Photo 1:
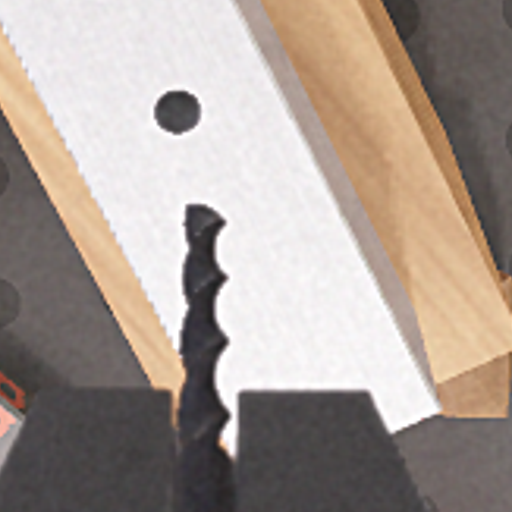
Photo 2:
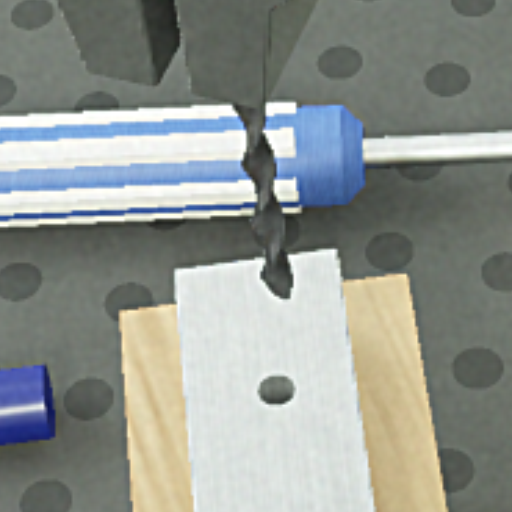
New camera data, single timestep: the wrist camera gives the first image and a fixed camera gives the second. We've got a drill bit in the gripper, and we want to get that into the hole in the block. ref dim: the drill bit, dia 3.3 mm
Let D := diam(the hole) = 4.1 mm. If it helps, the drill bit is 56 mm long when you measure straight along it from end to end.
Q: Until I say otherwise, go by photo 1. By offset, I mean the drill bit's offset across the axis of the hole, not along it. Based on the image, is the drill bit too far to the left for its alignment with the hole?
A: No
